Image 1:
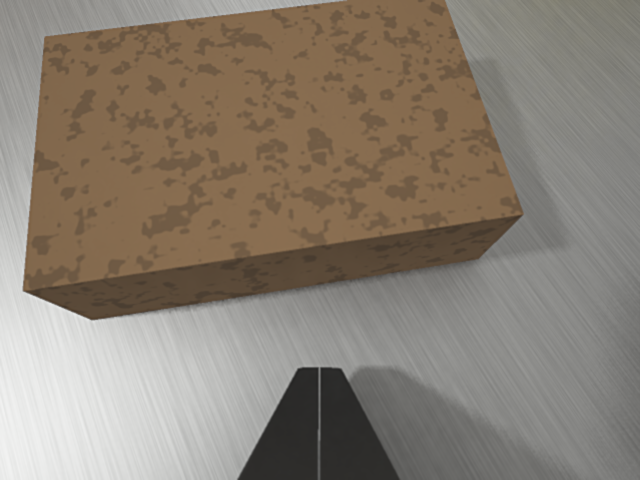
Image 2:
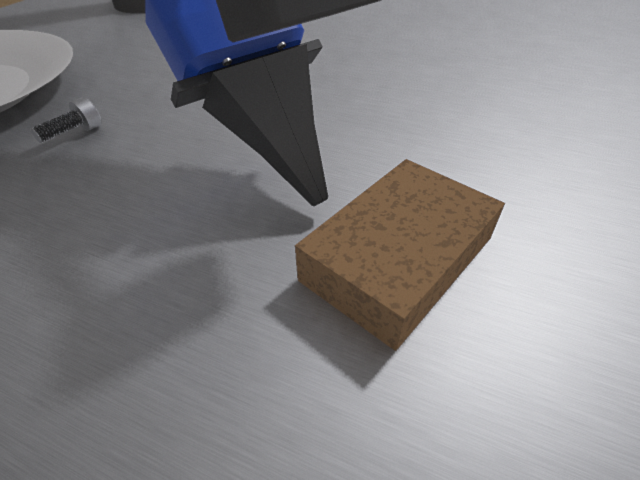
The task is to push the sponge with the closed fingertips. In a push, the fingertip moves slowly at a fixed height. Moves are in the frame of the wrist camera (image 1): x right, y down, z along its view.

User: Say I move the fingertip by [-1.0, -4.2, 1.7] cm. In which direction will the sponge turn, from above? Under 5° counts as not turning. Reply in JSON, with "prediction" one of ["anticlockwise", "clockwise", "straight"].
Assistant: {"prediction": "straight"}

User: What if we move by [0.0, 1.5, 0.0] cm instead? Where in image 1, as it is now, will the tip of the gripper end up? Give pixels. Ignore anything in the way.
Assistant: [319, 455]
